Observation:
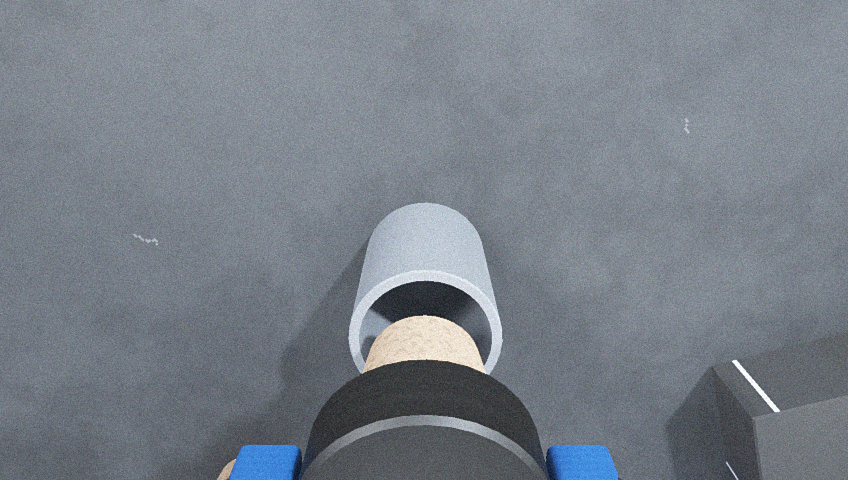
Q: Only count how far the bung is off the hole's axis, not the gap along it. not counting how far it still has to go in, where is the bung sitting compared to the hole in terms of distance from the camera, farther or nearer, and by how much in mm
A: farther, 5 mm
